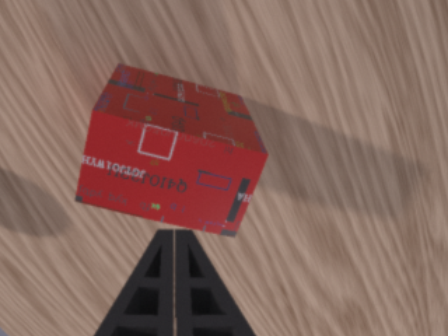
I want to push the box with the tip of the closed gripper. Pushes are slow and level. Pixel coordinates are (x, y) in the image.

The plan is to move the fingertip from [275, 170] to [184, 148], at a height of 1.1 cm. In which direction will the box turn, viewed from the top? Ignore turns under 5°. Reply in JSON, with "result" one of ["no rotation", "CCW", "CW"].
{"result": "CW"}
